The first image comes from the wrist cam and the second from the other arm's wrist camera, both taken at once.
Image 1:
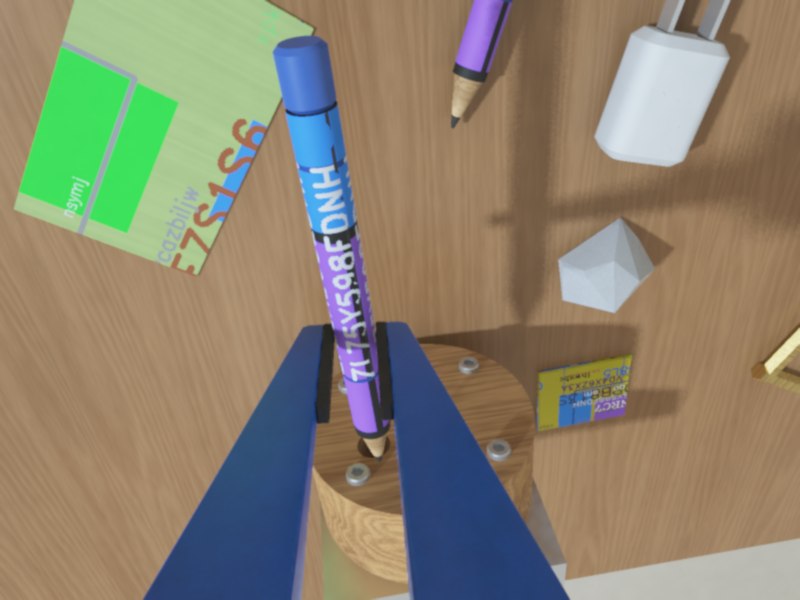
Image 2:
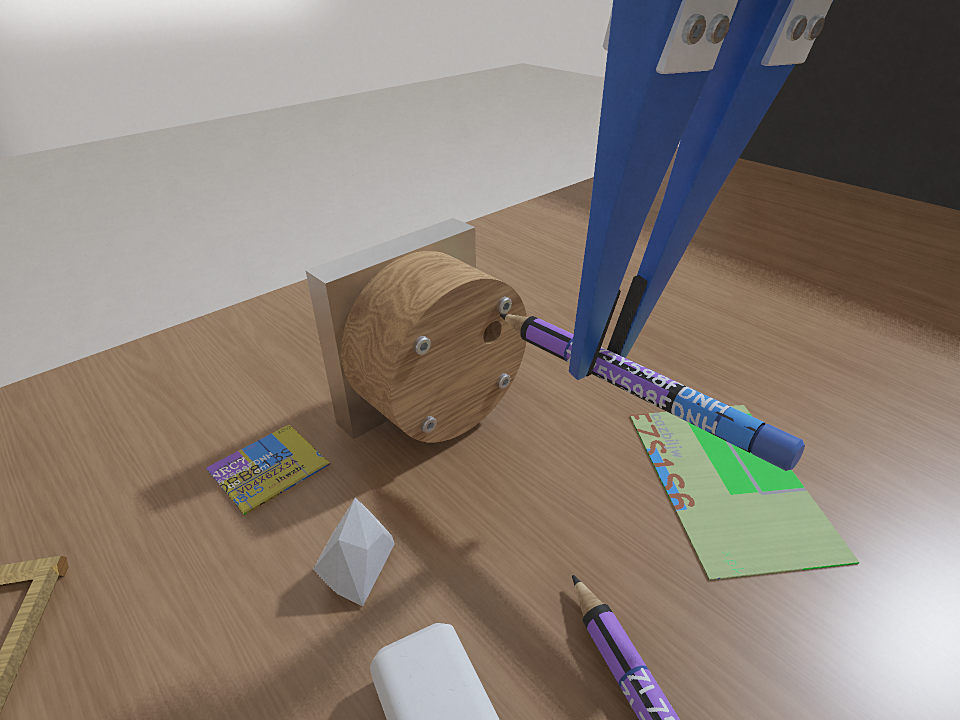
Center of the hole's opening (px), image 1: x=373, y=444
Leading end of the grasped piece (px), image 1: x=379, y=460
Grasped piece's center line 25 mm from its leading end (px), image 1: x=367, y=399
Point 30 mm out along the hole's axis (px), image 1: x=361, y=370
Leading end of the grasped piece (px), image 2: x=500, y=314
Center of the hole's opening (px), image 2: x=492, y=332
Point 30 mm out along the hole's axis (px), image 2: x=547, y=364
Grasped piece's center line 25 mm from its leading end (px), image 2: x=549, y=338
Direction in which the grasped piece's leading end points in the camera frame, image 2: [-0.68, -0.38, 0.62]
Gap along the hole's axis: 5.9 mm
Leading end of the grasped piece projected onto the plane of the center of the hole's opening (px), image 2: x=490, y=308
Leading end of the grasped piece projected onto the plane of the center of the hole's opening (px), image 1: x=381, y=474

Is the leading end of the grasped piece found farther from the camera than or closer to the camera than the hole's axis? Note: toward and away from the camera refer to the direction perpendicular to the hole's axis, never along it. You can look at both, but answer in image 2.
Closer

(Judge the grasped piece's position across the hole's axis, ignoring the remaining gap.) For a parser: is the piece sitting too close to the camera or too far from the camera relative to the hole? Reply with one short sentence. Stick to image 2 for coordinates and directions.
It is too close to the camera.

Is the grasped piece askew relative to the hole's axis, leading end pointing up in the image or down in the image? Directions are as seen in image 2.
Down

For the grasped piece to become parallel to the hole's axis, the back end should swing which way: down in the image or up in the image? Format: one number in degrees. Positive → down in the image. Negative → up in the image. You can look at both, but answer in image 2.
2

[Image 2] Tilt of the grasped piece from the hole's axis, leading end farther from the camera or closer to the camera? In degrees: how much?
1° farther

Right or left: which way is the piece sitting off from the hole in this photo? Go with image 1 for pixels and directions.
right

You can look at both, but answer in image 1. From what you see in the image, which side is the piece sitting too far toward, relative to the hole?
The right

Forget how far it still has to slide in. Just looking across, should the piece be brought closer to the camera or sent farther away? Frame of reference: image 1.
farther away

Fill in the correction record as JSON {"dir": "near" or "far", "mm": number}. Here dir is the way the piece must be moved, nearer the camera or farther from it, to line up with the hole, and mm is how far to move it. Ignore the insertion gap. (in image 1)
{"dir": "far", "mm": 11.6}
